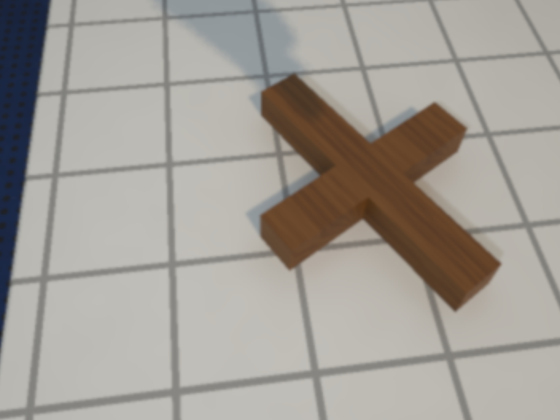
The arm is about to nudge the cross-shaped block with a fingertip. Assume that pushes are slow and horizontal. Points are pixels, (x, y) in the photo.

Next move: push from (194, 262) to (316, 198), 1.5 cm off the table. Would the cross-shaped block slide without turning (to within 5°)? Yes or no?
Yes

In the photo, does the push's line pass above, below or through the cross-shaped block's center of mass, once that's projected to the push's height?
Through it
